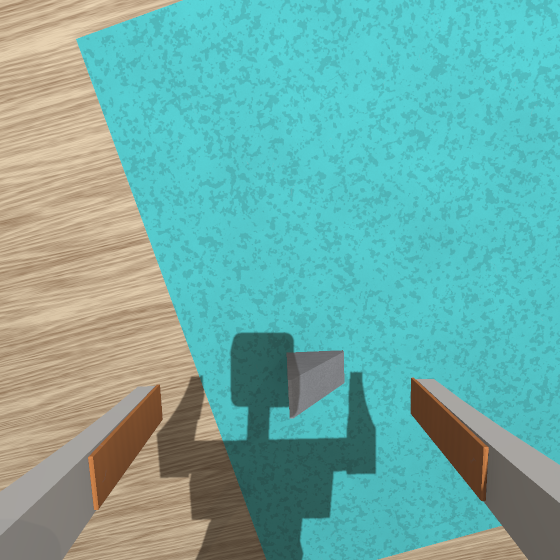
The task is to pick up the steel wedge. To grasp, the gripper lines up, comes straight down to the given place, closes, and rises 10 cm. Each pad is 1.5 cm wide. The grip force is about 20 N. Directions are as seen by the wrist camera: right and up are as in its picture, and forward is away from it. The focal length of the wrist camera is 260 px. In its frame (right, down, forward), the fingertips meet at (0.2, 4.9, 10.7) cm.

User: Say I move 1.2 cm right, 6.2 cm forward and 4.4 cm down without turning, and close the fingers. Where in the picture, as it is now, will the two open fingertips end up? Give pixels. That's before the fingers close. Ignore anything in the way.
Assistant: (223, 424) and (380, 421)

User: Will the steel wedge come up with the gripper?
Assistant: No.

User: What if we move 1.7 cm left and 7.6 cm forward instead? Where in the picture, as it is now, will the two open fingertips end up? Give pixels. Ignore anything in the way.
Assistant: (186, 351) and (331, 347)

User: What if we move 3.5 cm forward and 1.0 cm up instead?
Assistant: (191, 352) and (377, 347)

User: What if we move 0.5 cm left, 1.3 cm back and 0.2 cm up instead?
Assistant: (131, 413) and (416, 406)

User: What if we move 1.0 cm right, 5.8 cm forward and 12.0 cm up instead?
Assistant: (219, 169) and (380, 164)
